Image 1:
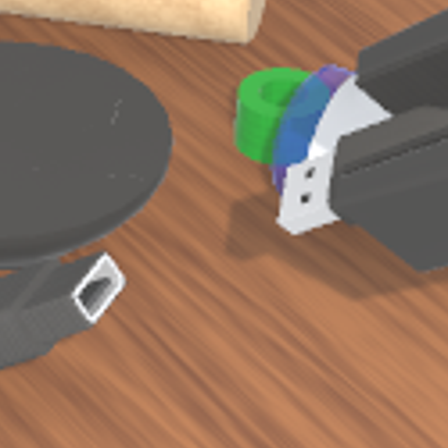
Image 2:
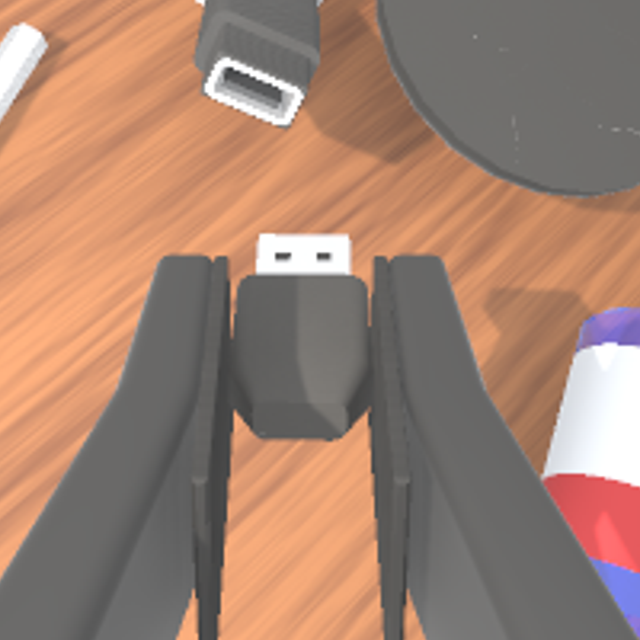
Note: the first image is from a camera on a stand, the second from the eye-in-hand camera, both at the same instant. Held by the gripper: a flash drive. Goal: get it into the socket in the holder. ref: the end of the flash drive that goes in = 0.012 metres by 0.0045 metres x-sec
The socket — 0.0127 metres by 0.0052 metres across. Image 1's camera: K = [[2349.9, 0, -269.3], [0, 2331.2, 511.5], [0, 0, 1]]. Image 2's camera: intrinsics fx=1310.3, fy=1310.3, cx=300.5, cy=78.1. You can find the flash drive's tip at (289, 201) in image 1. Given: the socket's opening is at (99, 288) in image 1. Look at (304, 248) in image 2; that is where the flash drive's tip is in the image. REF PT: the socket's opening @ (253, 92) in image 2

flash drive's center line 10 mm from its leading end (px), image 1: (335, 185)
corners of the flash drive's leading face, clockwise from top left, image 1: (286, 166), (302, 179), (292, 235), (276, 223)
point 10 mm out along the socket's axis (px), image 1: (139, 274)
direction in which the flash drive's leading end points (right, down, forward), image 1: [-0.61, 0.18, 0.77]
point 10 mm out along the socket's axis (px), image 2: (251, 120)
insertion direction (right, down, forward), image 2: [0.01, -0.42, 0.91]
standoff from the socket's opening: 40.0 mm
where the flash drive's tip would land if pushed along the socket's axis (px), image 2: (304, 114)
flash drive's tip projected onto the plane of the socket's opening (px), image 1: (120, 262)
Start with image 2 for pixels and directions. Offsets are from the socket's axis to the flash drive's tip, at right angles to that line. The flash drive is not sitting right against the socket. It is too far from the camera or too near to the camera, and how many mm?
Too far from the camera, by 3.5 mm.
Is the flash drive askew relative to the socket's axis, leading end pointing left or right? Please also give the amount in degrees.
right, 1 degree
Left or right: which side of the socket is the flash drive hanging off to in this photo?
right
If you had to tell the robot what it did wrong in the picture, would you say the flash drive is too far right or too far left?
I'd say it's too far right.
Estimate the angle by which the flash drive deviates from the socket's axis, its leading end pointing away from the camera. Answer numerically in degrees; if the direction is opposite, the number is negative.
0
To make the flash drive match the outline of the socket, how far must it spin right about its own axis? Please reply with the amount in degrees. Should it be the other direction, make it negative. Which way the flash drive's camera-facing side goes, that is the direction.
25
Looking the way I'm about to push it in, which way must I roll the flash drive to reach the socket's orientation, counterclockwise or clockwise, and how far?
Clockwise, 25°.
